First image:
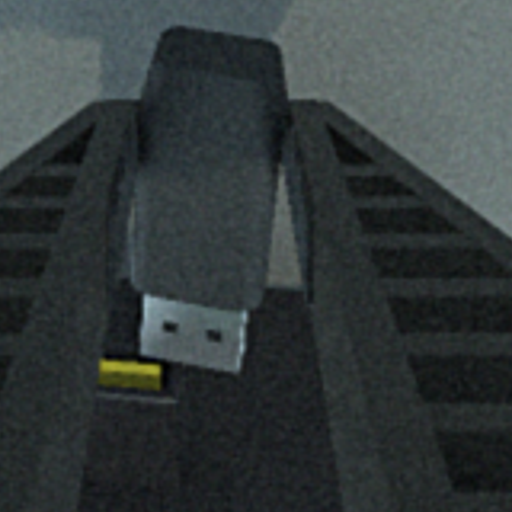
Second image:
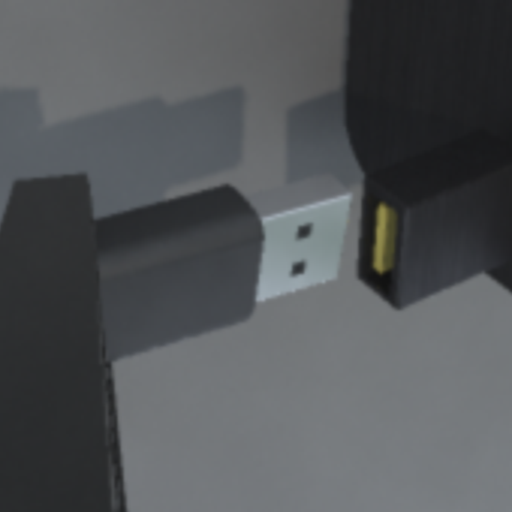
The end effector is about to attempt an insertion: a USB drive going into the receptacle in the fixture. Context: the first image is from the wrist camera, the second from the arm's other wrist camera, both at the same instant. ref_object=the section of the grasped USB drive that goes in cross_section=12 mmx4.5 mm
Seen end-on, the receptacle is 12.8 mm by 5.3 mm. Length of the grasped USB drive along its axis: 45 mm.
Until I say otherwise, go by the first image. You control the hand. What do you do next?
Tilt the USB drive's rear end 4.0° to the left and 4.1° toward the viewer, pivoting on its leading end. Turn it 4.5° anticlockwise, as seen from its rear end. Move the USB drive 9.0 mm to the left and 6.0 mm away from the viewer. Then push it straight in.
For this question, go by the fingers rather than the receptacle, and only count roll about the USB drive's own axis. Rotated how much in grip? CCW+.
-10.8°
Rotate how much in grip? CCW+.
+10.8°
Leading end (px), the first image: (193, 351)
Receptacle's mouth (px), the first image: (120, 368)
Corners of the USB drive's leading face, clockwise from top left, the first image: (148, 327), (244, 346), (238, 374), (140, 355)
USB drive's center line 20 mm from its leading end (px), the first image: (203, 228)
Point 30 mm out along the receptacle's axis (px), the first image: (111, 205)
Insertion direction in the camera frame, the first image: [-0.01, 0.82, 0.57]
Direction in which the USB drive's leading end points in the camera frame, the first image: [-0.07, 0.86, 0.51]
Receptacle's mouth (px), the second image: (379, 244)
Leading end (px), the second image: (334, 225)
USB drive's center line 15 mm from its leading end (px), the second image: (216, 259)
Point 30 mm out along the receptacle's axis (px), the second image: (168, 333)
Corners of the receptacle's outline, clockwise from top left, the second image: (368, 190), (397, 212), (389, 297), (362, 274)
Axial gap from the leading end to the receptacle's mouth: 10.6 mm
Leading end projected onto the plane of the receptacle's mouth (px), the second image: (409, 194)
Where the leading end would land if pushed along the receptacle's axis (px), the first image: (193, 405)
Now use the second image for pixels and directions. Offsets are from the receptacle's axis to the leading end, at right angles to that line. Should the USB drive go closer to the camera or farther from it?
Farther
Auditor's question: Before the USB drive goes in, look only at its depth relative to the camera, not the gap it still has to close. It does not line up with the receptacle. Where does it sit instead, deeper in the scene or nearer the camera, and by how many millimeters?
Nearer the camera, 10.1 mm
